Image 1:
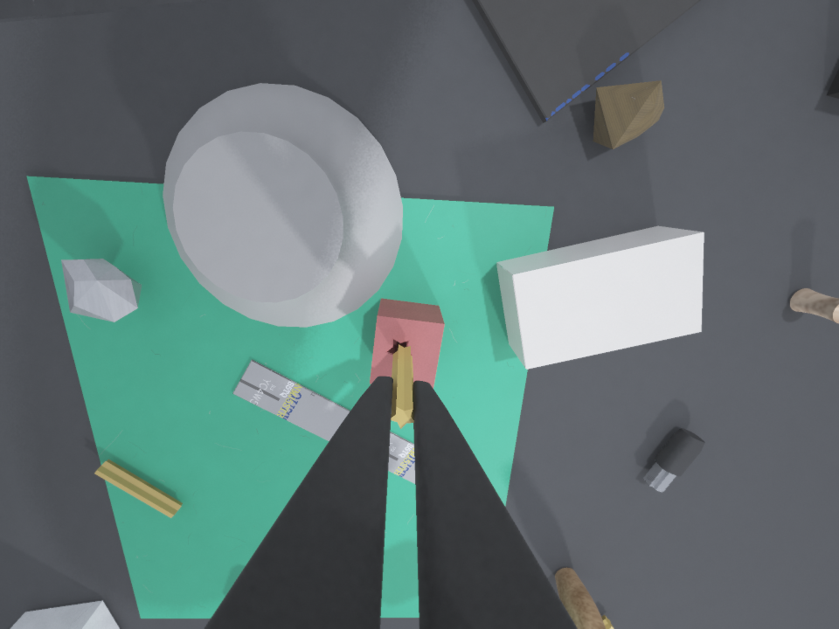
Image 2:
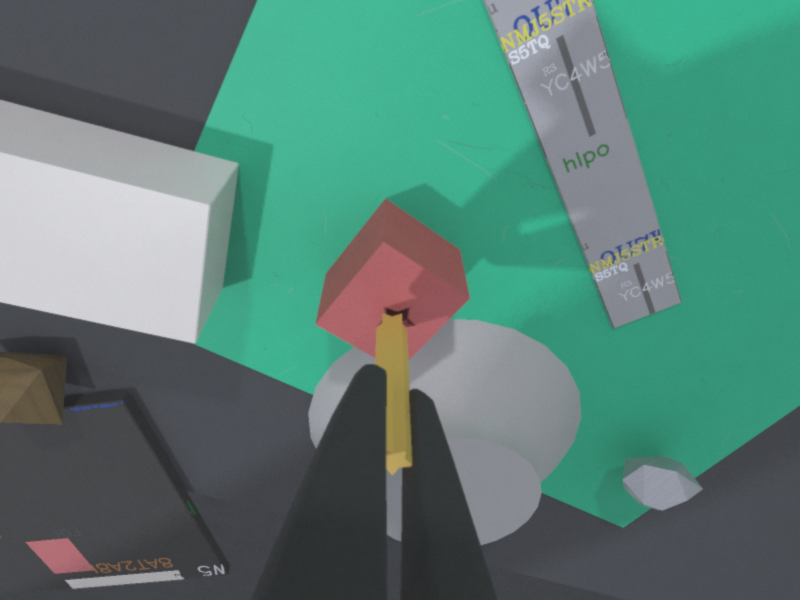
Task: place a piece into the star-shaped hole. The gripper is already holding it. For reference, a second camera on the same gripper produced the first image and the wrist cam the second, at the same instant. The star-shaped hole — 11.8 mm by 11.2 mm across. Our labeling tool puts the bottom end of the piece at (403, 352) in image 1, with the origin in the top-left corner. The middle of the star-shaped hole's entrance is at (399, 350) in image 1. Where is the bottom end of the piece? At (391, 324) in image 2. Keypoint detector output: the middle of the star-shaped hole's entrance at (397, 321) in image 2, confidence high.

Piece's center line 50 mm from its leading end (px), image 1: (402, 414)
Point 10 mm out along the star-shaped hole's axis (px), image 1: (399, 358)
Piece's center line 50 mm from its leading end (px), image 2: (392, 453)
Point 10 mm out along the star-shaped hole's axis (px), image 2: (397, 341)
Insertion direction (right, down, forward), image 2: [0.00, -0.55, 0.83]
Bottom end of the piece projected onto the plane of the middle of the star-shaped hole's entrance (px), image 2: (391, 318)
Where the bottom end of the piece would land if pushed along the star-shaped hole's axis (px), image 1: (403, 350)
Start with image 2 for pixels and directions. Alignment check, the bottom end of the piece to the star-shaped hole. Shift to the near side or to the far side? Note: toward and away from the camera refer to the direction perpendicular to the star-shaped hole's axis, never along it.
Far side
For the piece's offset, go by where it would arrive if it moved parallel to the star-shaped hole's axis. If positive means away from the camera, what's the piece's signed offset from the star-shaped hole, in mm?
-1 mm
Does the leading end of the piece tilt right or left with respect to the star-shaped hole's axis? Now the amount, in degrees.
Left, 1°
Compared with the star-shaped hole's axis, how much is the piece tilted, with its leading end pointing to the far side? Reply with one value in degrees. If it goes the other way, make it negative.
1
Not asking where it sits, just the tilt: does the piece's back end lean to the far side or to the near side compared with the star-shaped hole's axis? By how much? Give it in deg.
Near side, 1°
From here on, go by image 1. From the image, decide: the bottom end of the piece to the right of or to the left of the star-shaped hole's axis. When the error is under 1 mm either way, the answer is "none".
Right
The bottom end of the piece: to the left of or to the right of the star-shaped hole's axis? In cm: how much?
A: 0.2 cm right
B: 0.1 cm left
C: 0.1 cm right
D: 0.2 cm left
A
